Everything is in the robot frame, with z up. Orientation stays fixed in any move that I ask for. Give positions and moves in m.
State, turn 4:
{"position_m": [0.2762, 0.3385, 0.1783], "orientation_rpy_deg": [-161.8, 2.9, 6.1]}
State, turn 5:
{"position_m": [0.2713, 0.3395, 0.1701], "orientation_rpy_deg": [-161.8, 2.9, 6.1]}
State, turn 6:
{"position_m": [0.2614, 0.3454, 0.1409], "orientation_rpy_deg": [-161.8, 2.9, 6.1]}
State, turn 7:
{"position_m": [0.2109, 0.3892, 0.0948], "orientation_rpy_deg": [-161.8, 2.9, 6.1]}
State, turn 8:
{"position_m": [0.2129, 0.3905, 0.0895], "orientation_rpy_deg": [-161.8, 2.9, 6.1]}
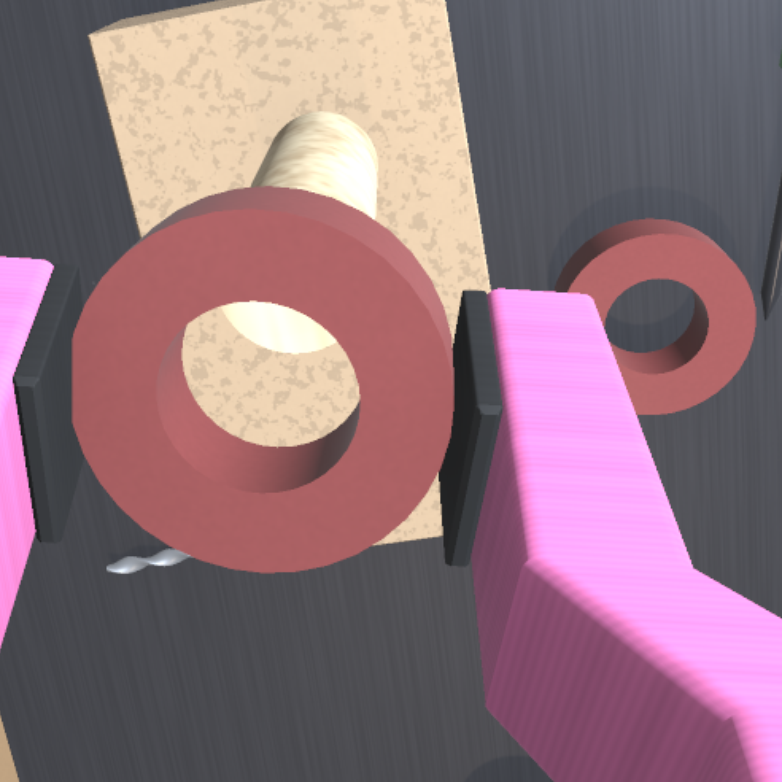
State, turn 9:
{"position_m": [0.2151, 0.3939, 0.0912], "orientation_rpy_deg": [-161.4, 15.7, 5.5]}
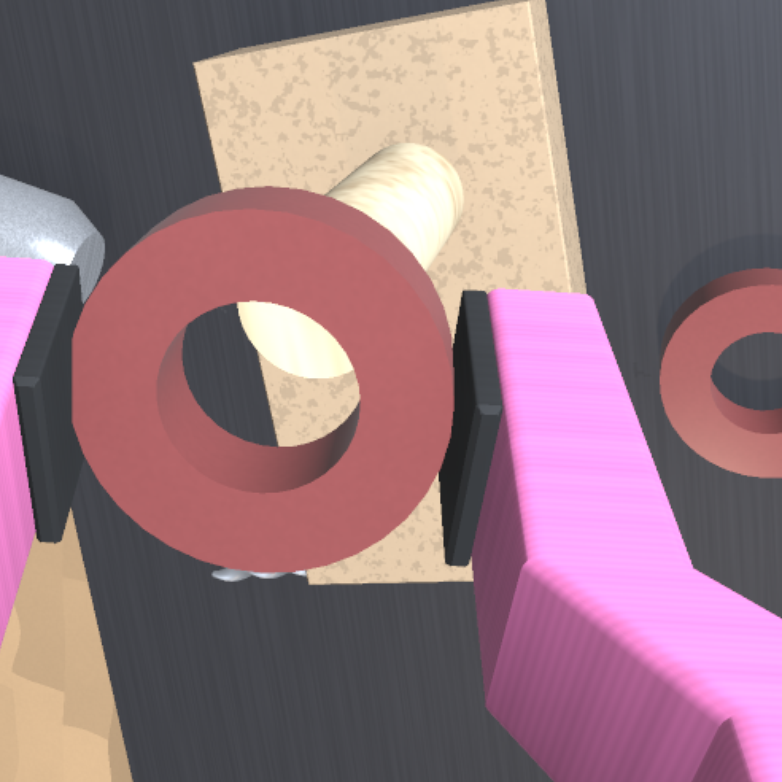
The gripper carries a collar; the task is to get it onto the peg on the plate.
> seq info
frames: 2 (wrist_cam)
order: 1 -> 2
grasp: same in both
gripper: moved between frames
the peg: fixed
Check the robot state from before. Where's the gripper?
[0.2151, 0.3939, 0.0912]

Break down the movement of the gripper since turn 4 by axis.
[-0.0611, 0.0554, -0.0871]

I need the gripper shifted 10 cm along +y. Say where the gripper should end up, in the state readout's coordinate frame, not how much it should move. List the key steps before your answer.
Now at [0.2151, 0.3939, 0.0912]
Move by [0.0000, 0.1000, 0.0000]
x: 0.2151 + 0.0000 = 0.2151
y: 0.3939 + 0.1000 = 0.4939
z: 0.0912 + 0.0000 = 0.0912
So: [0.2151, 0.4939, 0.0912]
